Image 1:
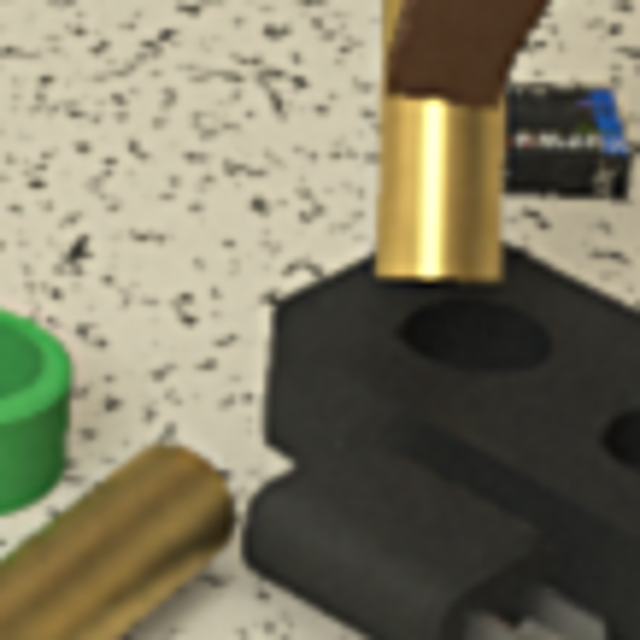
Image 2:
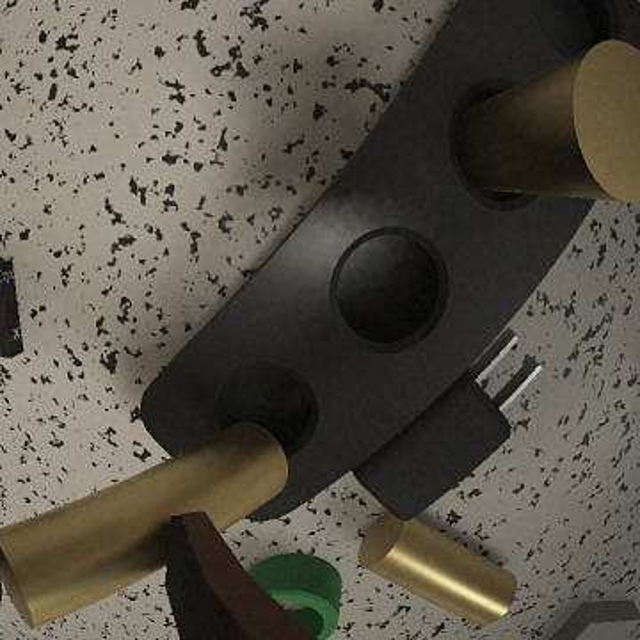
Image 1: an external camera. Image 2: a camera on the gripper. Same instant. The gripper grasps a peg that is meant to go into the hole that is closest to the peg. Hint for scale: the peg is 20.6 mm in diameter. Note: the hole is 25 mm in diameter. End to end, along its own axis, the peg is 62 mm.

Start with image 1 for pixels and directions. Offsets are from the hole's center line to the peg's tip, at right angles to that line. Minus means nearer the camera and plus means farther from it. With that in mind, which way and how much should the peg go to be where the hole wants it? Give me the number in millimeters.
+1 mm
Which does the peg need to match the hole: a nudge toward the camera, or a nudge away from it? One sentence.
It needs a nudge away from the camera.
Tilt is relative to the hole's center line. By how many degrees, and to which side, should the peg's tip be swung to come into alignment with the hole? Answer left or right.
6 degrees, left
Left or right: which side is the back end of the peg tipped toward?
Left
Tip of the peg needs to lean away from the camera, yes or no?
Yes
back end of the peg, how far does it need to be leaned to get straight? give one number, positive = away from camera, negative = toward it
-32°
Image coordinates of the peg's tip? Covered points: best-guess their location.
[437, 279]
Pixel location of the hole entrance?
[478, 327]
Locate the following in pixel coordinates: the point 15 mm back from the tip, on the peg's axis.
[440, 188]
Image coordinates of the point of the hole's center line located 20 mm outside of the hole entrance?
[492, 221]
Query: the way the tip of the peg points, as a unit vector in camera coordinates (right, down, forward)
[-0.03, 1.00, -0.05]
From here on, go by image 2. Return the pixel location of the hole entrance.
[261, 415]
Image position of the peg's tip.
[254, 459]
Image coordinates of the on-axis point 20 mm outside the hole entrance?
[247, 458]
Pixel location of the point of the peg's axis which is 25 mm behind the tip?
[173, 507]
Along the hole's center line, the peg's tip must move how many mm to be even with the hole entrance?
9 mm
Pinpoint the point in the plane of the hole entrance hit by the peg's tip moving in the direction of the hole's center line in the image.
[260, 441]
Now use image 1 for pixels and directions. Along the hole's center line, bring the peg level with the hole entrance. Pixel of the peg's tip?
[432, 324]
